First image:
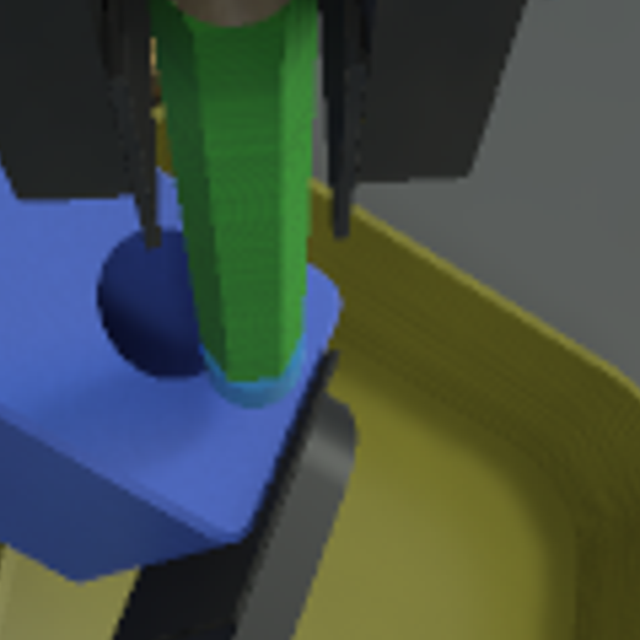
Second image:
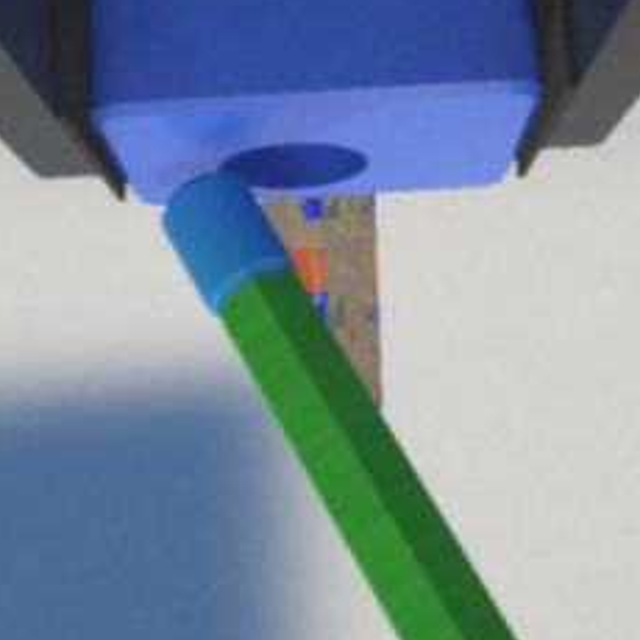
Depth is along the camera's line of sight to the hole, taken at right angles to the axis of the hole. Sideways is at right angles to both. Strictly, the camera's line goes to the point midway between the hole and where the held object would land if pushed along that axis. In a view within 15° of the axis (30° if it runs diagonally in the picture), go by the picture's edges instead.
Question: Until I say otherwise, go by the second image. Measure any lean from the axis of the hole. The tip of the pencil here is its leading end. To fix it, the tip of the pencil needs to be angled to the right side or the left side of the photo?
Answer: It needs to be angled to the right side.
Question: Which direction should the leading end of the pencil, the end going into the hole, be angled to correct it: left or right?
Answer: right
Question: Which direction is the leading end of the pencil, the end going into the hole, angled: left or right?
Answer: left
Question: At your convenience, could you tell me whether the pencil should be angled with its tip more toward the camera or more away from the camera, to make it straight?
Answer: Toward
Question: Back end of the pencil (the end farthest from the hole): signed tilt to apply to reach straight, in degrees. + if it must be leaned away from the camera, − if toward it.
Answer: 16°
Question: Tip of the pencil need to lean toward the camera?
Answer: Yes
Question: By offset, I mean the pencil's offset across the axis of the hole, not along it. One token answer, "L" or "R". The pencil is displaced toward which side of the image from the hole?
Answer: L
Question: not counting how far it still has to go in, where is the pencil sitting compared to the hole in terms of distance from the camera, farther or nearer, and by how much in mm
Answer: nearer, 1 mm
